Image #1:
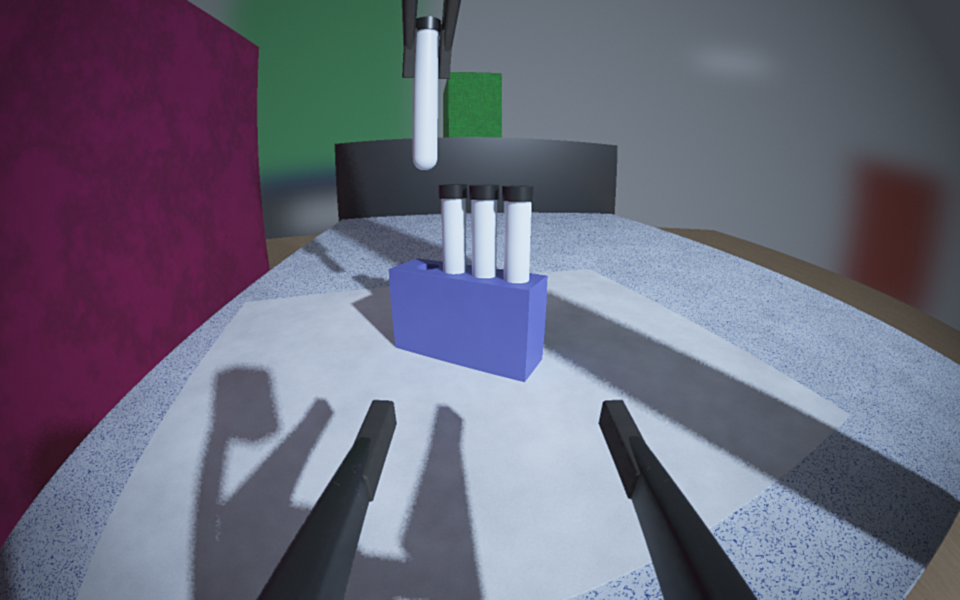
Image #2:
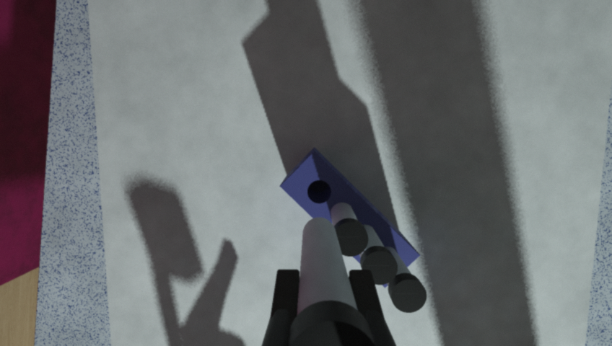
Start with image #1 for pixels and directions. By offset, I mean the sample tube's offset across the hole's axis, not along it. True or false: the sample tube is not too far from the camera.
True
